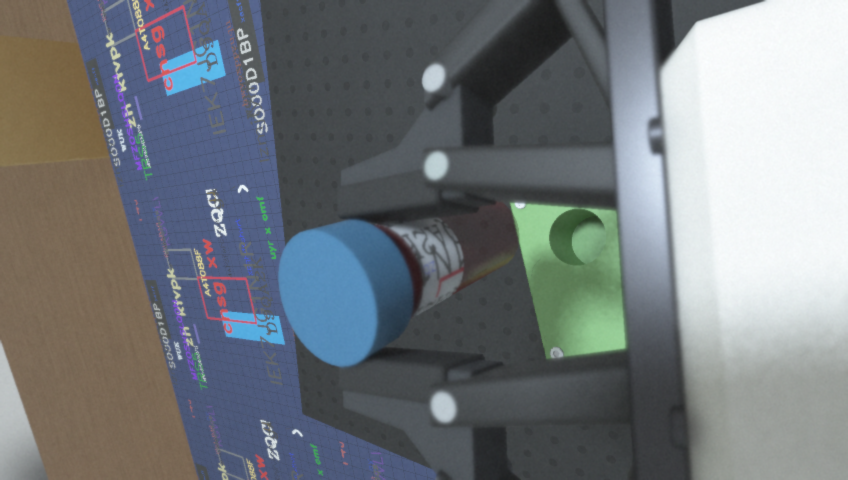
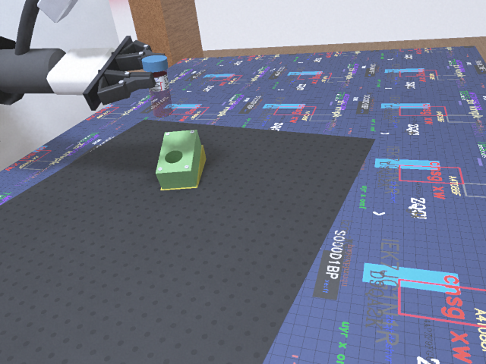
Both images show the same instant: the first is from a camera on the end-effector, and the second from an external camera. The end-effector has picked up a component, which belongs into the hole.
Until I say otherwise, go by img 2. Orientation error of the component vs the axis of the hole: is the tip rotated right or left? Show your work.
Tip at x=163, y=113
50 mm back along its center line: x=156, y=70
If it were straight, that would be at x=150, y=76
The difference has a component of 7.8 px right
At about 0.96 px/mm, that's 7.8 / 0.96 = 8.1 mm
Its rear end leans asin(8.1 / 50) = 9° that way, so its tip points left
=> left
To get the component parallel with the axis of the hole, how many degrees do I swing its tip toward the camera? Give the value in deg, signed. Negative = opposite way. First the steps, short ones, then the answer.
Tip at x=163, y=113
50 mm back along its center line: x=156, y=70
If it were straight, that would be at x=150, y=76
The difference has a component of 5.4 px away from the camera
At about 0.5 px/mm, that's 5.4 / 0.5 = 10.8 mm
Its rear end leans asin(10.8 / 50) = 12° that way, so its tip points toward the camera
=> -12
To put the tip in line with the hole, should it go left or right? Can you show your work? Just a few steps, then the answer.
Tip at x=163, y=113, hole at x=173, y=156
Gap along the axis ≈ 66.1 mm
Pushed straight in, it lands at x=177, y=155
Its miss has a component of 4.1 px right
Scale that way ≈ 0.81 px/mm
Offset = 4.1 / 0.81 = 5.1 mm
=> left
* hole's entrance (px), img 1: x=576, y=236
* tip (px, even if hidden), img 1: x=486, y=232
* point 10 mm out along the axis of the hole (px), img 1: x=567, y=235
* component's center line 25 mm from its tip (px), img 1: x=437, y=252
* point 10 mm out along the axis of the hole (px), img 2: x=171, y=150
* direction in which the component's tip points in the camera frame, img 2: [0.04, 0.84, 0.54]
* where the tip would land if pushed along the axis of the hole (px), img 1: x=566, y=244
